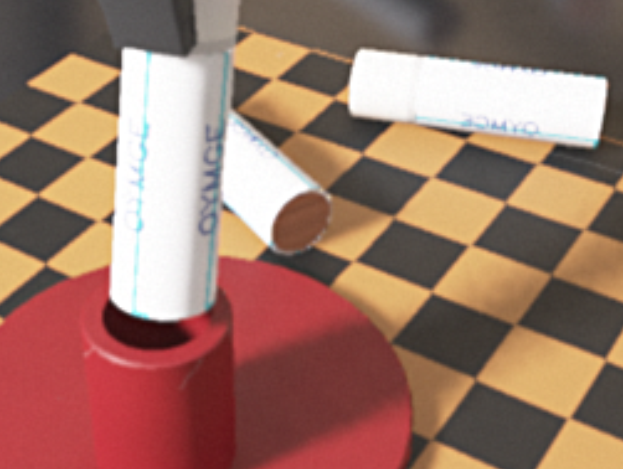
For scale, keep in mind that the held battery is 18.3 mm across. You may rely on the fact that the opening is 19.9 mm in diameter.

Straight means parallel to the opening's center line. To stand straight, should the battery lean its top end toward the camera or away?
toward
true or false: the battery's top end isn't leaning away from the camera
false
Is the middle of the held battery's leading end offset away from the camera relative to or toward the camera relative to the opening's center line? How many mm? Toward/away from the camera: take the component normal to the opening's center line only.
away, 0.7 mm
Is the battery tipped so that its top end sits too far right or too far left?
right
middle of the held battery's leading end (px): (163, 296)
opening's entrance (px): (156, 313)
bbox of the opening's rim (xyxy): [101, 277, 212, 351]
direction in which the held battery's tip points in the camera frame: [-0.07, 0.94, 0.34]
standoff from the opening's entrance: 3.2 mm
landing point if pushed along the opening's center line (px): (164, 309)
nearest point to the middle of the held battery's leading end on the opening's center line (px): (155, 299)
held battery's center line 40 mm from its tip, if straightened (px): (150, 105)
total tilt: 15°
